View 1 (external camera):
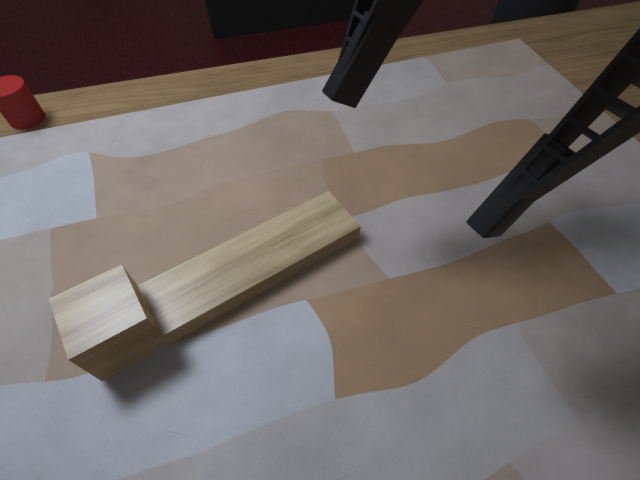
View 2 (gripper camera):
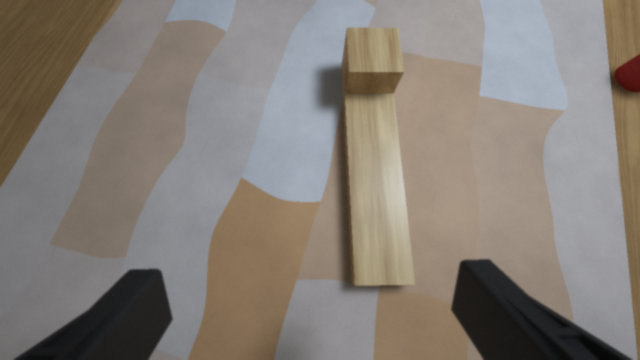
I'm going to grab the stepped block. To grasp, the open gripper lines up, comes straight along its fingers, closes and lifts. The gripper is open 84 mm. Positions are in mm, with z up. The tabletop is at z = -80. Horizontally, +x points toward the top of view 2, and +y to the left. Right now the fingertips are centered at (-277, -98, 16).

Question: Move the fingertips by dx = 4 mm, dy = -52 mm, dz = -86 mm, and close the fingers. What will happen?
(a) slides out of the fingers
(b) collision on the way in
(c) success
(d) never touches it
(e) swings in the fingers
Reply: c
